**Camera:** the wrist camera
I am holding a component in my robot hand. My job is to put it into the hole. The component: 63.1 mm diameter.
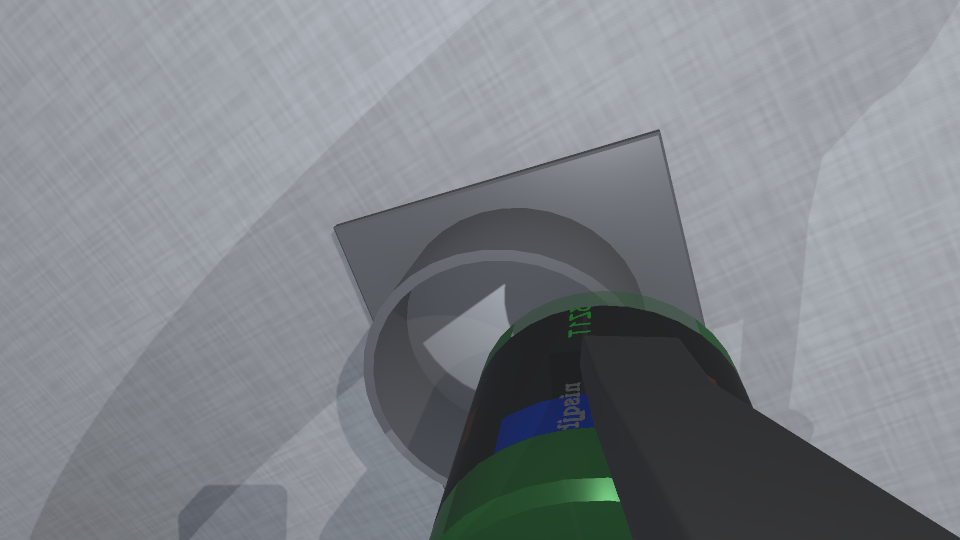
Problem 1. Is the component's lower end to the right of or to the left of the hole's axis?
Right
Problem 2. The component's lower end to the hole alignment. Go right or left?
Left
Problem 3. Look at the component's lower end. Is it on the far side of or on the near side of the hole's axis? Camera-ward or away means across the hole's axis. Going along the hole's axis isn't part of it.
Near side
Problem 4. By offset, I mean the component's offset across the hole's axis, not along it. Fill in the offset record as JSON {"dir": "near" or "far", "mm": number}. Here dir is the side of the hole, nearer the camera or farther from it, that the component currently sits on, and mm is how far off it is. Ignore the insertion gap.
{"dir": "near", "mm": 1.4}
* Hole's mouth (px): [504, 388]
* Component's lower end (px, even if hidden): [605, 404]
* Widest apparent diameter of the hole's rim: 276 px
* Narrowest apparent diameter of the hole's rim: 231 px
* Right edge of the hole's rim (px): [645, 406]
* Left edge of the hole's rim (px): [373, 371]
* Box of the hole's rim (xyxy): [373, 261, 645, 497]
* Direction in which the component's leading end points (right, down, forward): [0.17, -0.37, 0.91]
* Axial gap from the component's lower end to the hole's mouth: 3.5 mm
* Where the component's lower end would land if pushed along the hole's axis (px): [605, 396]
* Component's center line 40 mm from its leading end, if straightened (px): [610, 527]
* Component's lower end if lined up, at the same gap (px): [503, 396]
